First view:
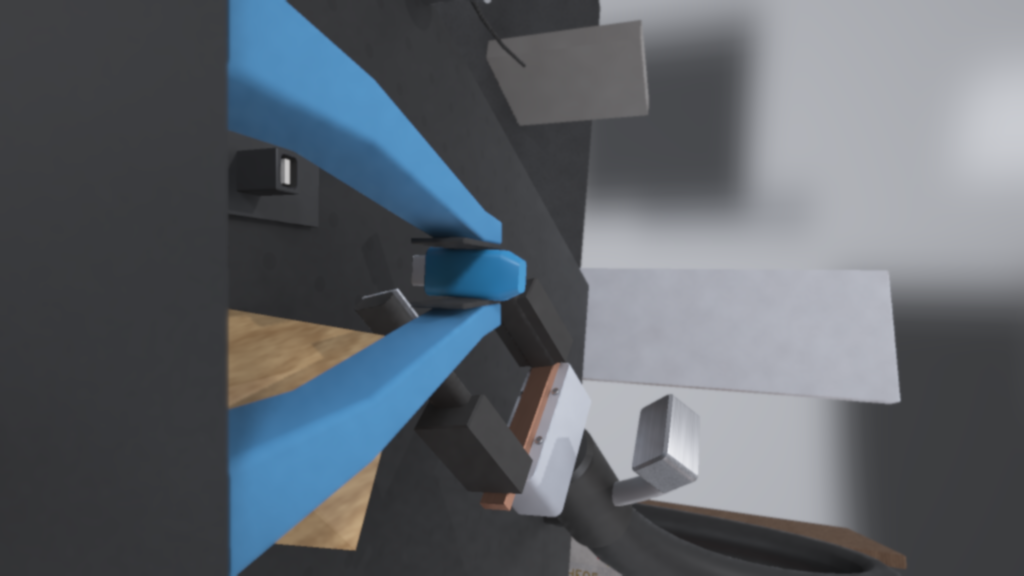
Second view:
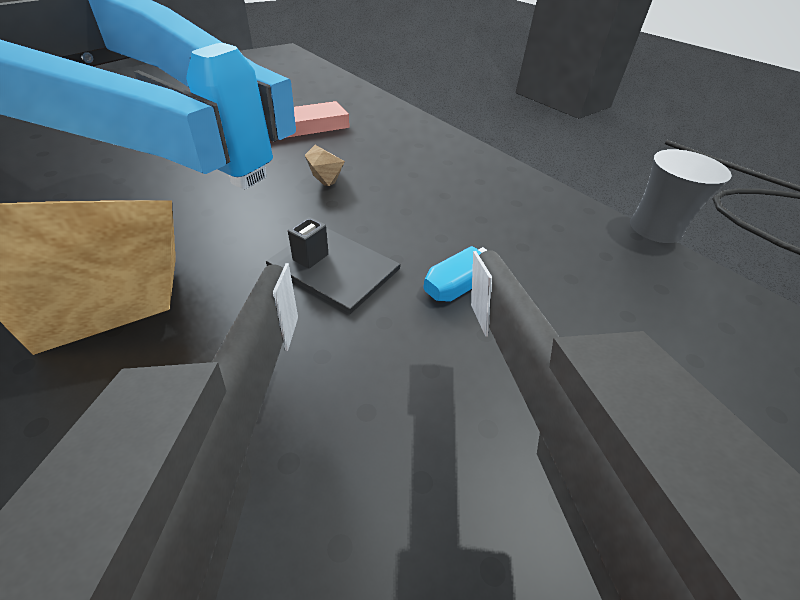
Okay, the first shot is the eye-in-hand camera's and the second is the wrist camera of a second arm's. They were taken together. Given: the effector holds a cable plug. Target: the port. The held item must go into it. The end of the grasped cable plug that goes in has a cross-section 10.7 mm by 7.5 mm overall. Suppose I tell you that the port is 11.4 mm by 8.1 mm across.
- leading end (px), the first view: (416, 270)
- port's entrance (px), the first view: (288, 171)
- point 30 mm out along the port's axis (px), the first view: (360, 167)
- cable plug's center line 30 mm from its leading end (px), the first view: (495, 275)
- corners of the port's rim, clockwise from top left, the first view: (280, 152), (297, 158), (296, 189), (280, 185)
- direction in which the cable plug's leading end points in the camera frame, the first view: [-0.95, -0.07, 0.31]
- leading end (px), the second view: (249, 179)
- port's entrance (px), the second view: (306, 227)
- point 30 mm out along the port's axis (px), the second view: (299, 168)
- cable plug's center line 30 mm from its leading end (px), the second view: (224, 86)
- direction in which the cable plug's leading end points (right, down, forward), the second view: [-0.02, 0.68, 0.73]
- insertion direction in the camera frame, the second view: [-0.04, 0.71, 0.70]
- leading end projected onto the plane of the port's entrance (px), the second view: (271, 277)
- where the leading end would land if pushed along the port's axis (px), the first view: (313, 269)
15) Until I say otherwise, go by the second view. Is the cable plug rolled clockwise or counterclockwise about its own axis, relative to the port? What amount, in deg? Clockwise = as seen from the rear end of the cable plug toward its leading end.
counterclockwise, 1 degree
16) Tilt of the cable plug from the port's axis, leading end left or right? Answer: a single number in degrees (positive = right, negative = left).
+2
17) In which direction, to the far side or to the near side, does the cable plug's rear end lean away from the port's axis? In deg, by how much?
near side, 2 degrees
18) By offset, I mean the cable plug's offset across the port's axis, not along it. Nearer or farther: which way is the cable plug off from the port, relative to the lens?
Nearer
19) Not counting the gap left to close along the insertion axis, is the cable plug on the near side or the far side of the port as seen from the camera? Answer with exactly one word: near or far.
near
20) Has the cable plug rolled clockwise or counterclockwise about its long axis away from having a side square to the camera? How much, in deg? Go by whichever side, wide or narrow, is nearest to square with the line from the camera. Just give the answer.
counterclockwise, 34 degrees
